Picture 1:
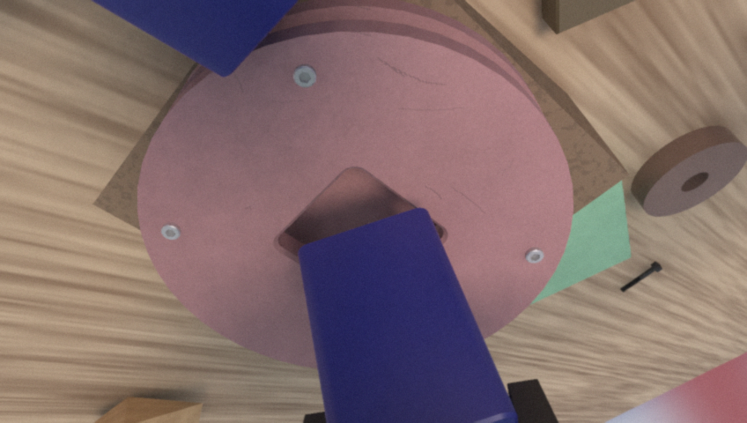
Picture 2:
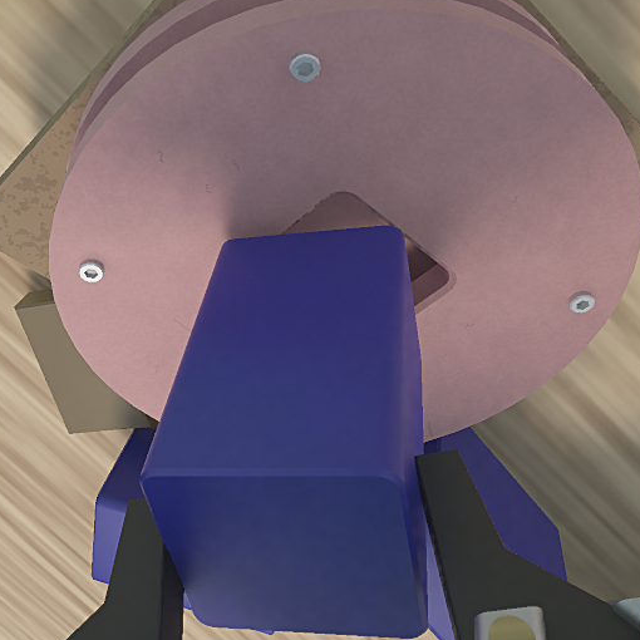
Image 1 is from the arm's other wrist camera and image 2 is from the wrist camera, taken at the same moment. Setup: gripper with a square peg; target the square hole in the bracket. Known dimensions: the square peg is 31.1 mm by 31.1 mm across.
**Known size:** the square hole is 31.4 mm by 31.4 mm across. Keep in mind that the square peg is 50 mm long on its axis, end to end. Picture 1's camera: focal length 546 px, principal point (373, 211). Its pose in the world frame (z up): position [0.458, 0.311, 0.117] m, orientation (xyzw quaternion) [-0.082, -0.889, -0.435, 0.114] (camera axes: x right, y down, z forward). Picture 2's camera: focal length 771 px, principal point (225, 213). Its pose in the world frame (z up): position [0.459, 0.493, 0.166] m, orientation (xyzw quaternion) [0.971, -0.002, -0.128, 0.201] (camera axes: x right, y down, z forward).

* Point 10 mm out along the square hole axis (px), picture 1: (360, 267)
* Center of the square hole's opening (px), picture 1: (360, 239)
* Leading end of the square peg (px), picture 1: (375, 266)

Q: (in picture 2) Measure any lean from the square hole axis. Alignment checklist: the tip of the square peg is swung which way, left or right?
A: right

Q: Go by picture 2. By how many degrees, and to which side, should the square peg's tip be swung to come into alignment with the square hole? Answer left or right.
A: 11 degrees, left
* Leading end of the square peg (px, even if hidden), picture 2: (322, 304)

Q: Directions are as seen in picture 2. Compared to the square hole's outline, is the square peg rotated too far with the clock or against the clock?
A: with

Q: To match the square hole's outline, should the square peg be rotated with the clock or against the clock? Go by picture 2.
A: against

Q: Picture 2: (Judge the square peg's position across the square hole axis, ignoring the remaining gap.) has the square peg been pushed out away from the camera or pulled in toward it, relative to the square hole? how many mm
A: pulled in toward the camera, 3 mm

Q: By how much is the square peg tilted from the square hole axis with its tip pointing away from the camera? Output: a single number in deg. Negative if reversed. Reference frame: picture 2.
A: +8

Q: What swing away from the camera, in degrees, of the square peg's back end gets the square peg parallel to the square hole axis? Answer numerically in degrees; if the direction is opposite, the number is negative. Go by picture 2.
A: +8
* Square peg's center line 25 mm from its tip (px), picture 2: (307, 408)
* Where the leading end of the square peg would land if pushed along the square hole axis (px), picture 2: (318, 277)
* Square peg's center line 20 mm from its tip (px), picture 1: (396, 334)
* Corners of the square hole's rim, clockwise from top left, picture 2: (217, 293), (341, 190), (457, 280), (333, 367)
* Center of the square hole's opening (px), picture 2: (337, 287)
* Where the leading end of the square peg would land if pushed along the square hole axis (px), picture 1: (374, 247)
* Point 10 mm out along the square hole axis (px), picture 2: (344, 326)

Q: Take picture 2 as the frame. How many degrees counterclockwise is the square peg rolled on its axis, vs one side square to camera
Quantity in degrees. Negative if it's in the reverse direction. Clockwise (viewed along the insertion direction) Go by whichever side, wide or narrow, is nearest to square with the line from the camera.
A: +16
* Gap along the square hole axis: 7 mm

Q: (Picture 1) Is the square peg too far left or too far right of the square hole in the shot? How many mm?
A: Right, 4 mm

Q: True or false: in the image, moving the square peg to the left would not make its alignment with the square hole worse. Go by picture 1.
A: True
